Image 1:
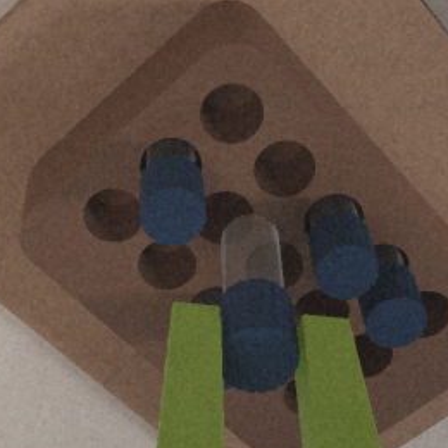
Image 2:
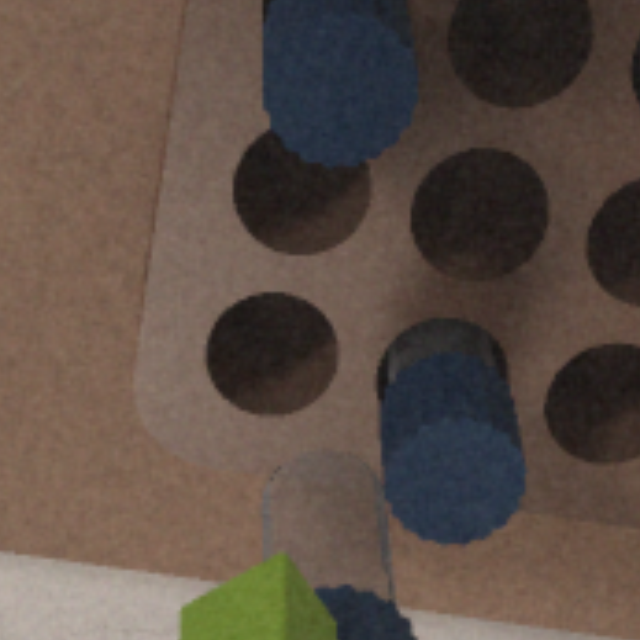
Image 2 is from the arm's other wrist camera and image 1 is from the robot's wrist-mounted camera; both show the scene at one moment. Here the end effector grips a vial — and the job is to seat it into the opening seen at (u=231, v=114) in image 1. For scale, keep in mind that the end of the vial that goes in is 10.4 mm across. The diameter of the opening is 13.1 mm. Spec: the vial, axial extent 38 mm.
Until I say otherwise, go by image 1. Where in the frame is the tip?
x=249, y=237

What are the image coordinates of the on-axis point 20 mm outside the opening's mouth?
x=238, y=159

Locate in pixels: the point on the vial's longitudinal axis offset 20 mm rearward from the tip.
x=253, y=297

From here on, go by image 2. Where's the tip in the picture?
x=323, y=499

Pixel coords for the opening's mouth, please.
x=272, y=355

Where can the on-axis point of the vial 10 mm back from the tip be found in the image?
x=327, y=561

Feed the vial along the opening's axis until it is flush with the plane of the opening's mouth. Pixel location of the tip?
x=316, y=309

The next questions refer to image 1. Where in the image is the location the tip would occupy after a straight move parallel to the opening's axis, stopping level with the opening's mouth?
x=236, y=142

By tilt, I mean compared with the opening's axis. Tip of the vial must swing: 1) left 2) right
1

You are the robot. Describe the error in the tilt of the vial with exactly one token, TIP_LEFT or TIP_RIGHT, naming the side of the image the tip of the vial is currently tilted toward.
TIP_RIGHT

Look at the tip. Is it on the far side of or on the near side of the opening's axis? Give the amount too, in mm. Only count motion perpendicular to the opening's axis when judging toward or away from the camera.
6.4 mm to the far side

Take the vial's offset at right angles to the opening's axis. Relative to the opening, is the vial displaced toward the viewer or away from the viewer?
Away from the viewer

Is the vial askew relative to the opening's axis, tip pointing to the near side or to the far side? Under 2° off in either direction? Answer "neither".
neither
